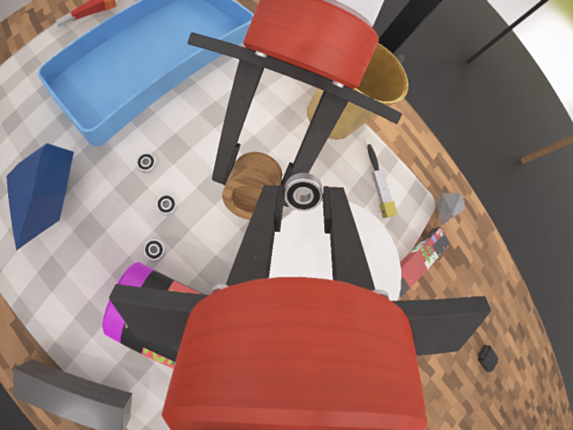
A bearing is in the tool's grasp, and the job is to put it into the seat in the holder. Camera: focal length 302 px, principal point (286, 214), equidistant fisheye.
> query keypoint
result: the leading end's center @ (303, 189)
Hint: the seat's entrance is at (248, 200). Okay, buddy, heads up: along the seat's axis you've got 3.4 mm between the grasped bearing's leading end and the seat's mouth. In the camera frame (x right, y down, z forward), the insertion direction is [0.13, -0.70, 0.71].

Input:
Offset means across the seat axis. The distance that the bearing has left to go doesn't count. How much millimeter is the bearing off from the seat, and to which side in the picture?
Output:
23.8 mm to the right
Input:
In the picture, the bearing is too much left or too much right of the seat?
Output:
Too much right
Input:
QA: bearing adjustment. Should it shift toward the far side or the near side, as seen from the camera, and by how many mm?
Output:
Far side, 18.1 mm
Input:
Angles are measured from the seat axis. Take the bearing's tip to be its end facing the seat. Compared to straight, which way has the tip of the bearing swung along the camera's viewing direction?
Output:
Away from the camera
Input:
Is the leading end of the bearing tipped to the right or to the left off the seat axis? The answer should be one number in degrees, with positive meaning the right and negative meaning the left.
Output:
-2
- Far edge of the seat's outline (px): (246, 212)
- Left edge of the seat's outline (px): (231, 196)
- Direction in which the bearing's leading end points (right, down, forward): [0.07, -0.61, 0.79]
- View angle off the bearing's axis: 33 deg
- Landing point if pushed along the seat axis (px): (304, 184)
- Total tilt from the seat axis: 8 deg
